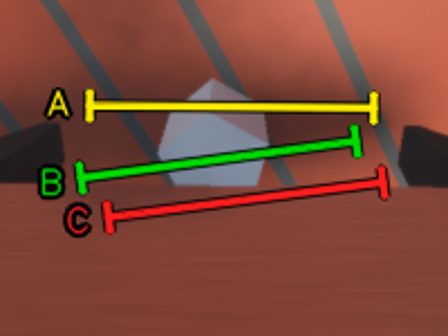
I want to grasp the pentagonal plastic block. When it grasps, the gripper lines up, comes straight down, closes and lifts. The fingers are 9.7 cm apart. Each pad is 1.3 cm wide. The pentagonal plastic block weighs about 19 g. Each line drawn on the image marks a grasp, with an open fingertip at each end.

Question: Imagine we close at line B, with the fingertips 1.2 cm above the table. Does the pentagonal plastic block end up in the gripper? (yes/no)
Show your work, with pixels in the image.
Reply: Open fingertips: (81, 177) and (355, 141)
Way in: clear.
The fingers overlap it by 1.7 cm from their tips.
Width at the pads: 3.0 cm
Once gripped, the pads press on it about 20° from head-on.
Weight: about 19 g
Center of mass: (216, 142), 1.0 cm horizontally from the middle of where it's gripped
The pads can hold that.
Answer: yes
